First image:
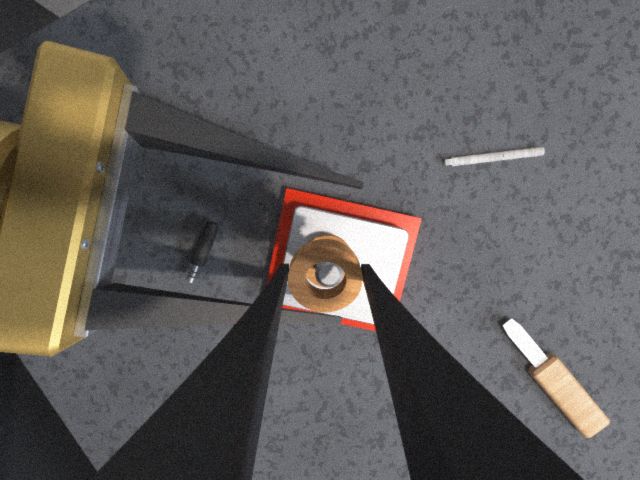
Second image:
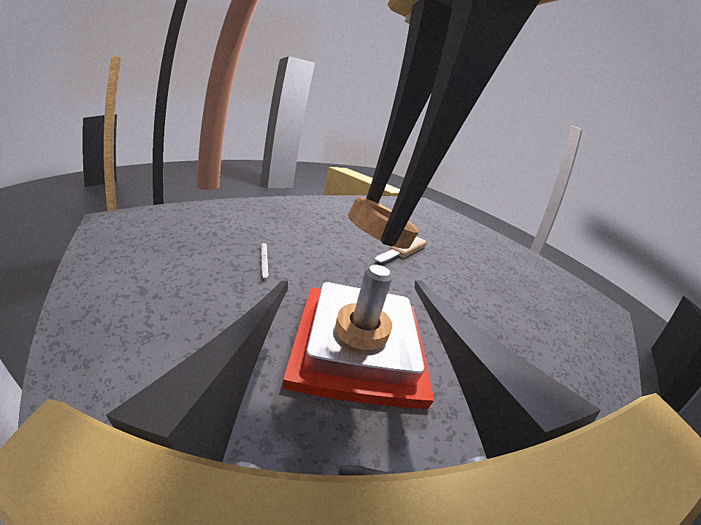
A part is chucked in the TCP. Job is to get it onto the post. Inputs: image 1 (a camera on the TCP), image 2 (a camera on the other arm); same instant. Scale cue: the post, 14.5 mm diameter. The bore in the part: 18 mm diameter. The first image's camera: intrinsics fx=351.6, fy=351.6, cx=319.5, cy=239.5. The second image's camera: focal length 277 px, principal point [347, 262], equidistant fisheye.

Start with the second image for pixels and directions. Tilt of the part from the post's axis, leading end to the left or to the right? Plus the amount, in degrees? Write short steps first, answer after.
Leading end at [379, 230]
10 mm back along its center line: [389, 211]
If it were straight, that would be at [384, 209]
The difference has a component of 5.3 px to the right
At about 2.25 px/mm, that's 5.3 / 2.25 = 2.4 mm
Its rear end leans asin(2.4 / 10) = 14° that way, so its leading end points to the left
Answer: left, 14°
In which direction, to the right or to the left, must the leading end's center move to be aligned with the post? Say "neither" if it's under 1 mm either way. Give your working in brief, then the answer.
Leading end at [379, 230], post at [379, 270]
Gap along the axis ≈ 22.0 mm
Pushed straight on, it lands at [368, 271]
Its miss has a component of 10.8 px to the left
Scale that way ≈ 2.02 px/mm
Offset = 10.8 / 2.02 = 5.3 mm
Answer: right
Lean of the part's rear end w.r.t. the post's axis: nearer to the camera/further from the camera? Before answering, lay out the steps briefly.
If it were straight, the part would be seen about 71° from end-on
It's seen about 77° from end-on
Its rear end leans 77 - 71 = 6° further from the camera, so its leading end points nearer to the camera
Answer: further
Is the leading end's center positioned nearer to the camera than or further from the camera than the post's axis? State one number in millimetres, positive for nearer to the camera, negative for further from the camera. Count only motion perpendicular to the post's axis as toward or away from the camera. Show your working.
The second image: leading end at [379, 230], post at [379, 270]
The first image: leading end at [324, 271], post at [329, 274]
Let g be the gap along the axis, d the offset away from the second image's camera, and s the offset to the right in the second image
s ≈ -5.4 mm
In the second image it looks 17.4 mm out along the axis: 0.89 g + 0.45 d + 0.01 s = 17.4
In the first image it looks -1.7 mm across the axis (right is positive): 0.88 d - 0.47 s = -1.7
Solving: g = 22.0 mm, d = -4.8 mm
Answer: 4.8
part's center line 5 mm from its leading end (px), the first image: [325, 276]
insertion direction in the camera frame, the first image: [0.00, -0.14, 0.99]
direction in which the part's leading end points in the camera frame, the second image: [-0.43, 0.82, 0.38]
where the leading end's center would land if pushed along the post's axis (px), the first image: [324, 261]
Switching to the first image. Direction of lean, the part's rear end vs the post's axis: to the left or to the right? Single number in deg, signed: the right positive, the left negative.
0
